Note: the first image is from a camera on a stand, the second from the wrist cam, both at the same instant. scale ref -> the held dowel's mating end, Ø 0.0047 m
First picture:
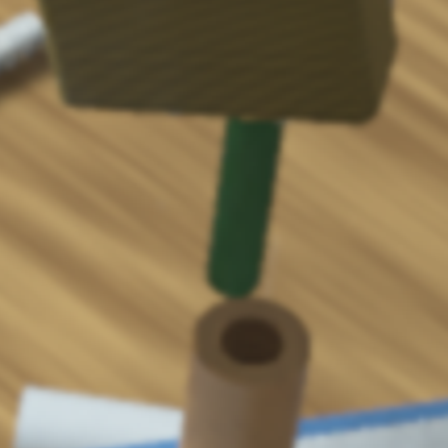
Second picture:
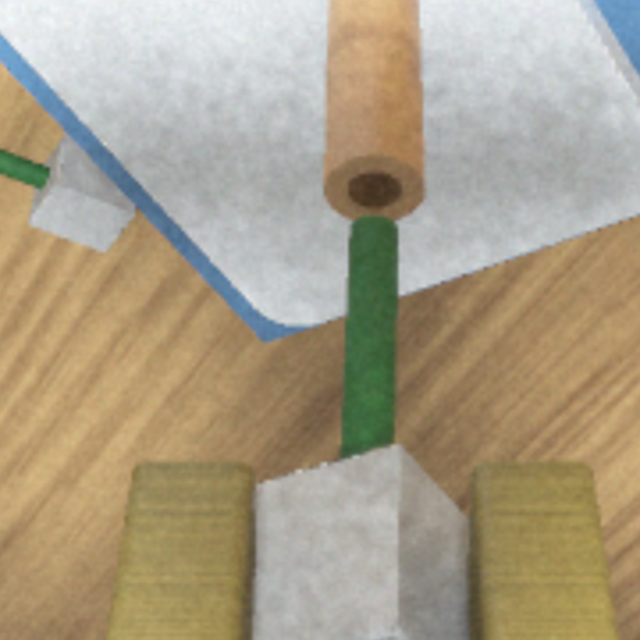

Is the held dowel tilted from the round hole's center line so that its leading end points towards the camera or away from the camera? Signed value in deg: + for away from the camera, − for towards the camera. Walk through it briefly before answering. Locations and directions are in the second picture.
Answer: Leading end at [374, 230]
30 mm back along its center line: [366, 502]
If it were straight, that would be at [375, 500]
The difference has a component of 2.1 px away from the camera
At about 6.65 px/mm, that's 2.1 / 6.65 = 0.3 mm
Its rear end leans asin(0.3 / 30) = 1° that way, so its leading end points towards the camera
=> -1
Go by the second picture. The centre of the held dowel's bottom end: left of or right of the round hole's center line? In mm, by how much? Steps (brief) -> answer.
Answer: Leading end at [374, 230], round hole at [374, 193]
Gap along the axis ≈ 6.9 mm
Pushed straight in, it lands at [373, 177]
Its miss has a component of 0.8 px left
Scale that way ≈ 10.18 px/mm
Offset = 0.8 / 10.18 = 0.1 mm
=> 0.1 mm left
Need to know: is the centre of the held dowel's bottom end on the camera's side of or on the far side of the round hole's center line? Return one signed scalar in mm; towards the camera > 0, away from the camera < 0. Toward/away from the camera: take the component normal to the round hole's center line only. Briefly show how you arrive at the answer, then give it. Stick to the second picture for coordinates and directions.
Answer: The second picture: leading end at [374, 230], round hole at [374, 193]
The first picture: leading end at [233, 276], round hole at [252, 338]
Let g be the gap along the axis, d the offset away from the second picture's camera, and s the offset to the right in the second picture
s ≈ -0.1 mm
In the second picture it looks 3.6 mm out along the axis: 0.74 g + 0.68 d = 3.6
In the first picture it looks -2.3 mm across the axis (right is positive): 0.99 d + 0.12 s = -2.3
Solving: g = 7.0 mm, d = -2.3 mm
=> 2.3
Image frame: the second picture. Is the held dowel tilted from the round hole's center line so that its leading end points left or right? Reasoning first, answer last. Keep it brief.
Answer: Leading end at [374, 230]
30 mm back along its center line: [366, 502]
If it were straight, that would be at [375, 500]
The difference has a component of 9.8 px left
At about 11.96 px/mm, that's 9.8 / 11.96 = 0.8 mm
Its rear end leans asin(0.8 / 30) = 2° that way, so its leading end points right
=> right
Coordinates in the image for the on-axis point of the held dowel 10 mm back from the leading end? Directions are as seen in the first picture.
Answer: [244, 195]
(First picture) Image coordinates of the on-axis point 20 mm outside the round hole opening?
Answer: [276, 171]
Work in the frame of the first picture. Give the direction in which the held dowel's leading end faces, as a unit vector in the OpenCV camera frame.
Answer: [-0.07, 0.72, 0.69]
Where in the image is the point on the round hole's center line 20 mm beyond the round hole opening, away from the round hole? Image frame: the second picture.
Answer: [375, 355]
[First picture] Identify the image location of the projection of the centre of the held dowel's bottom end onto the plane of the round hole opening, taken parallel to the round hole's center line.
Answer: [225, 332]
